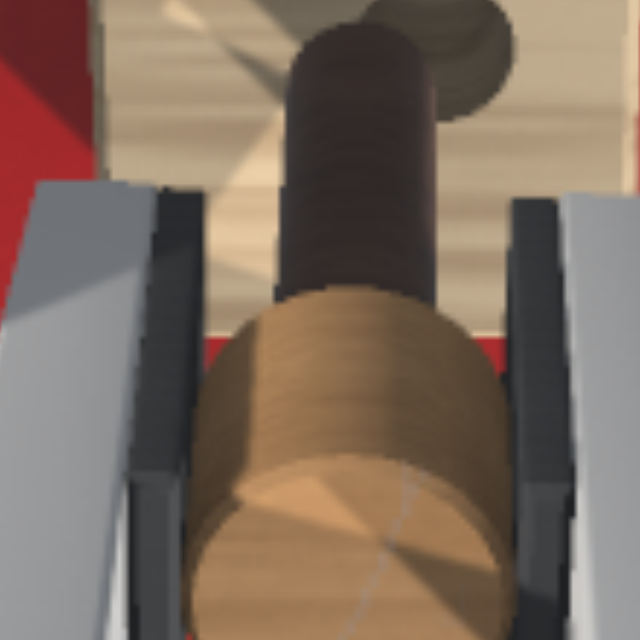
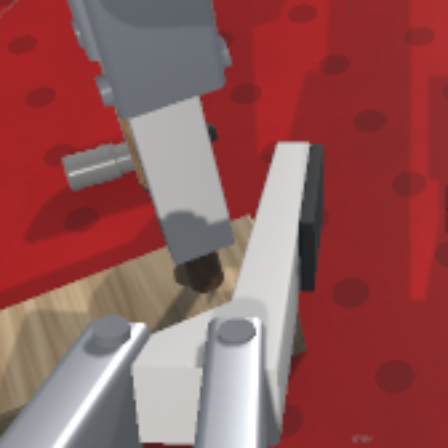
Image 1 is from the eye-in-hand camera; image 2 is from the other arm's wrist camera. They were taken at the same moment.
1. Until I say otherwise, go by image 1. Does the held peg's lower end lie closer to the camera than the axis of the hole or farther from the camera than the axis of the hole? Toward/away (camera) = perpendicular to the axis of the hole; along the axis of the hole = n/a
Farther

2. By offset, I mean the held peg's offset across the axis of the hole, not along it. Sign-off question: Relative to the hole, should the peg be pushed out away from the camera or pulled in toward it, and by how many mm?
In toward the camera, 2.1 mm

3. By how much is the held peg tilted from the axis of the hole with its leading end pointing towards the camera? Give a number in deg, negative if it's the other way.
0.0

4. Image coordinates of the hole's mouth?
(433, 49)

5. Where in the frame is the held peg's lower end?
(360, 88)

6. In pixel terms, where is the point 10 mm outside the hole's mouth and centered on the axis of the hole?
(434, 142)

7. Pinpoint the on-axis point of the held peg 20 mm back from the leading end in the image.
(355, 284)

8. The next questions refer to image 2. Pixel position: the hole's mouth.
(191, 271)

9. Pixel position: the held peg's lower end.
(206, 279)

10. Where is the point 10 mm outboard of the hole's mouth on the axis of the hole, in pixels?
(182, 239)

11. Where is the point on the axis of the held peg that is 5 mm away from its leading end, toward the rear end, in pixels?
(202, 263)

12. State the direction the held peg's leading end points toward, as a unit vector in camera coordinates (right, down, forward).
[0.08, 0.68, 0.73]

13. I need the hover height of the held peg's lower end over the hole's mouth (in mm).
0.1

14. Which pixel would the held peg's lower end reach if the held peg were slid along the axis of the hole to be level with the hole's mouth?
(206, 279)

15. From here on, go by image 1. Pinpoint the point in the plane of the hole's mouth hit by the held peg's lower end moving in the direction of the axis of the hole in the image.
(360, 87)
